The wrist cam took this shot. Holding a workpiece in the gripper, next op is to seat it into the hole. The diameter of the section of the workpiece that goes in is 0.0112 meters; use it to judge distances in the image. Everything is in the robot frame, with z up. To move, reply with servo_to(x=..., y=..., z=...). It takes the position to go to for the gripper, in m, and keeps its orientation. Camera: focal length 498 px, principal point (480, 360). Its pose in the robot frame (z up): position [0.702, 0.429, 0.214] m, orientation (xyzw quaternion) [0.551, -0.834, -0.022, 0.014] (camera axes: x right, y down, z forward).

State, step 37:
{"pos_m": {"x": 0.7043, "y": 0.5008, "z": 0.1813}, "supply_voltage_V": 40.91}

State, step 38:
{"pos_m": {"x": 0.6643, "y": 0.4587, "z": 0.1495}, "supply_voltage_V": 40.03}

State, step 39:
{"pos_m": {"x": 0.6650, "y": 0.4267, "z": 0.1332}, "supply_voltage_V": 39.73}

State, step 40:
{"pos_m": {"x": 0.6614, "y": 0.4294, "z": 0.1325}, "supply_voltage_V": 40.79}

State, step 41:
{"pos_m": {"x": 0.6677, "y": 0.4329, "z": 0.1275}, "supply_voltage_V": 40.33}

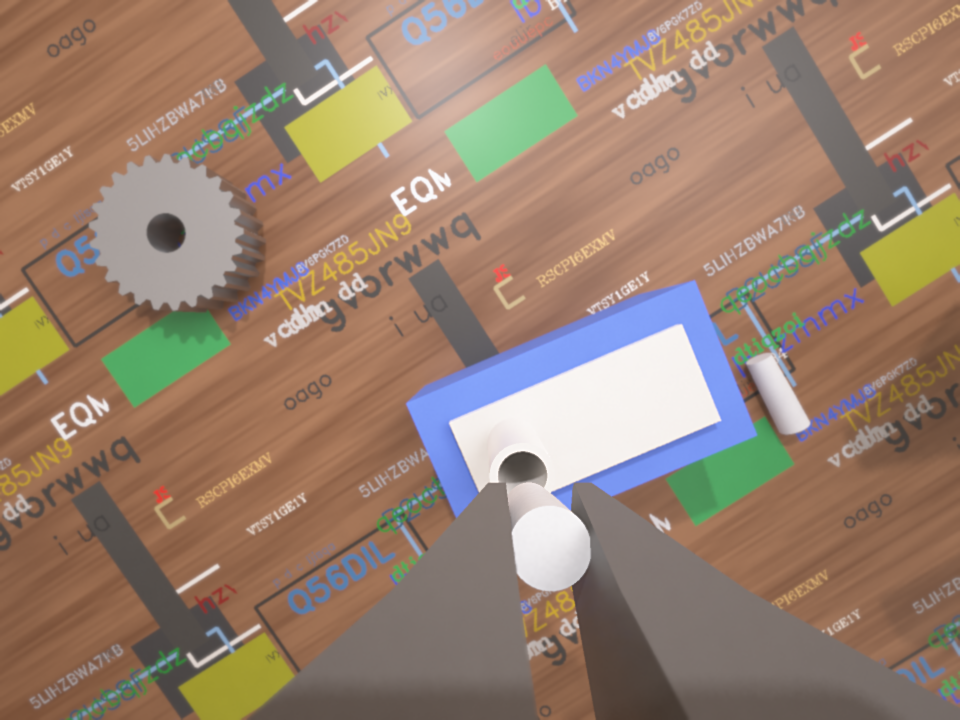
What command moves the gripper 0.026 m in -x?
servo_to(x=0.6417, y=0.4329, z=0.1275)
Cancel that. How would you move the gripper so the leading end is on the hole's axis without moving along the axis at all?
servo_to(x=0.6697, y=0.4321, z=0.1275)
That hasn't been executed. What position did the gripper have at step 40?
{"x": 0.6614, "y": 0.4294, "z": 0.1325}
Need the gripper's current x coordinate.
0.6677
